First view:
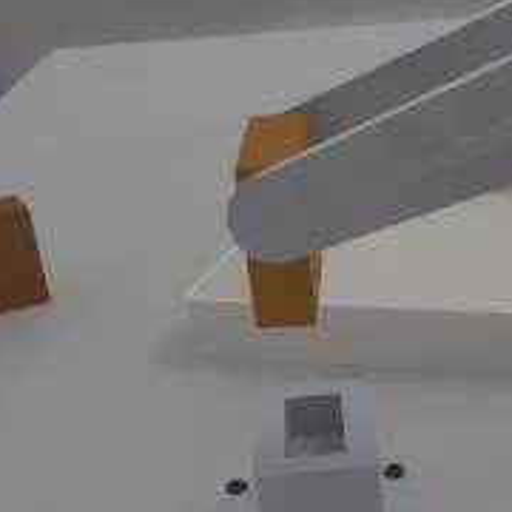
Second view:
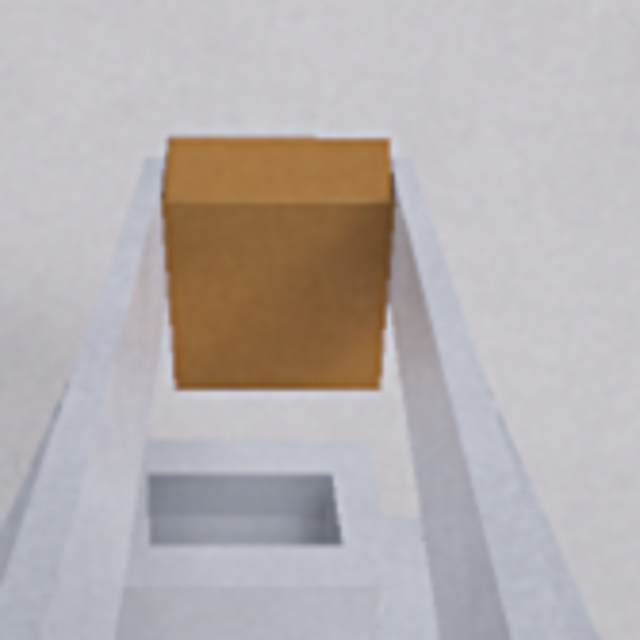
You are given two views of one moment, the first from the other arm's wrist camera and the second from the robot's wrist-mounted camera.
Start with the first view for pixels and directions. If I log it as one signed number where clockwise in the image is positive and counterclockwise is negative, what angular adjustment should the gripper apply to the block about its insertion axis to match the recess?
-5°
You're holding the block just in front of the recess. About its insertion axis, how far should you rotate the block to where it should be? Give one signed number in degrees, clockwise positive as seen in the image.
-5°
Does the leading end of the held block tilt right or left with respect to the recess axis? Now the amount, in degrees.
0°
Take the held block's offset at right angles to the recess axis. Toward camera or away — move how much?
1 mm toward the camera.
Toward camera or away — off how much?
1 mm away from the camera.
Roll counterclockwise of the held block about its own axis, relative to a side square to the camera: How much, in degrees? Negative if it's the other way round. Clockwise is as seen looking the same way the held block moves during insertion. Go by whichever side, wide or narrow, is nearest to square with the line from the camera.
-7
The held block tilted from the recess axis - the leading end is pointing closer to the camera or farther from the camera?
farther
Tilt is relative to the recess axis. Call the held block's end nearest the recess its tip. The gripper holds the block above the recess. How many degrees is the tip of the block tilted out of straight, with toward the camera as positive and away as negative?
-7°
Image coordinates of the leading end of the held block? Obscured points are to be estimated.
(291, 295)
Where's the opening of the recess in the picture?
(313, 424)
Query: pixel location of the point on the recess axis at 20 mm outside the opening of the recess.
(304, 340)
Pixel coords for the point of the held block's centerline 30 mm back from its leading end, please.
(275, 155)
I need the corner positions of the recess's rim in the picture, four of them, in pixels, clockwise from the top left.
(284, 398), (340, 393), (346, 452), (284, 458)
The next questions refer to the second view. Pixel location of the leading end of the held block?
(277, 359)
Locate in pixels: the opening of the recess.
(243, 509)
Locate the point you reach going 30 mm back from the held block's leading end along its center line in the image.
(278, 187)
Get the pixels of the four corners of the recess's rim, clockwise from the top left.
(147, 472), (332, 473), (343, 546), (149, 546)
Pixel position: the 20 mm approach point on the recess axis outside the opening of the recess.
(260, 419)
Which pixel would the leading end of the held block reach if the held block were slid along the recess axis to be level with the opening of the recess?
(251, 498)
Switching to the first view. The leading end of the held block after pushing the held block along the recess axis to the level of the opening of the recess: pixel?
(305, 422)
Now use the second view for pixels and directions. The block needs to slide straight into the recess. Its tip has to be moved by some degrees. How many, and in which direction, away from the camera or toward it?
2 degrees, toward the camera.
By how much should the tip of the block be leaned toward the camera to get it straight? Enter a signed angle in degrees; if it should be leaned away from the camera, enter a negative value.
2°
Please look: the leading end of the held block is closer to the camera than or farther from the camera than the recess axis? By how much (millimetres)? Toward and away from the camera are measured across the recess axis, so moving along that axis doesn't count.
farther, 2 mm
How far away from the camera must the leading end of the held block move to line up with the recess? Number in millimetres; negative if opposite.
-2
